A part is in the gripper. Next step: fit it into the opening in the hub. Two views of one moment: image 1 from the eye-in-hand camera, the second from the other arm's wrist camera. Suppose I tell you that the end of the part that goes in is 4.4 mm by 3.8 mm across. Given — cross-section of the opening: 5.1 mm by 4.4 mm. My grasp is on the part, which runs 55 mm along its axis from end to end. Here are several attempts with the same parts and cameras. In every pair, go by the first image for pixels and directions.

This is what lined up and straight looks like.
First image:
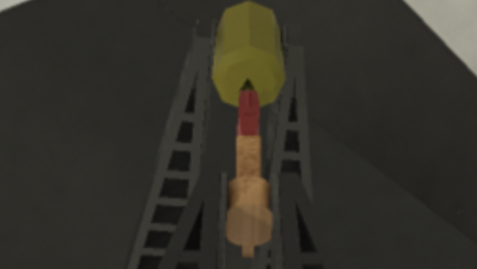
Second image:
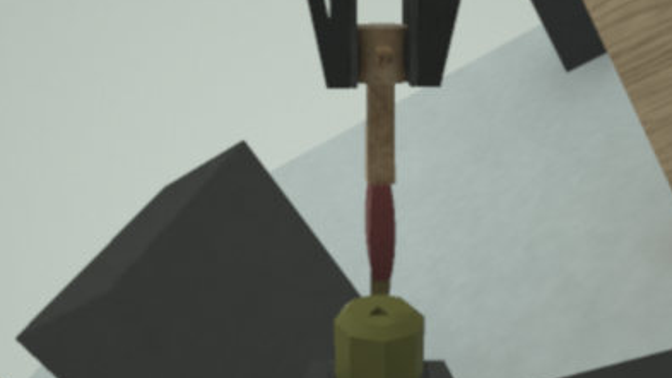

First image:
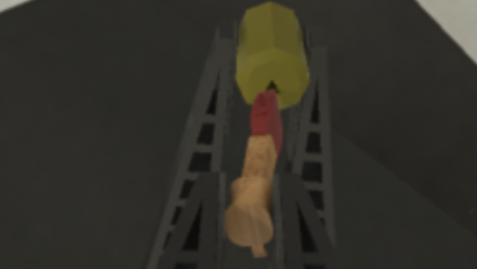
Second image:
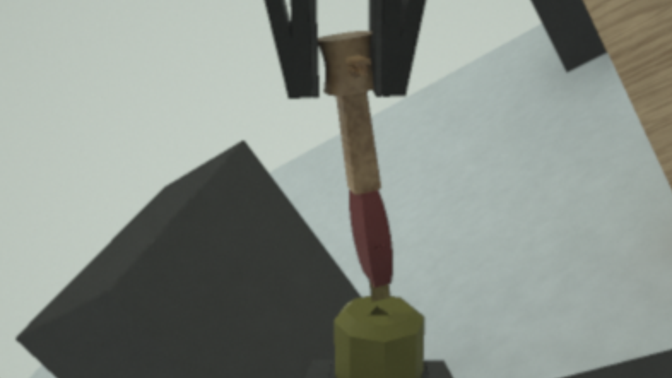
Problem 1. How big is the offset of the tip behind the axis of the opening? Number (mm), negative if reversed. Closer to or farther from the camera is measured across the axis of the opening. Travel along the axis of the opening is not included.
0.1

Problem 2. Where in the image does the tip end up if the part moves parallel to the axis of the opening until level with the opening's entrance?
(272, 89)

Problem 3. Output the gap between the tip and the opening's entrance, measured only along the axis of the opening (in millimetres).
3.6 mm
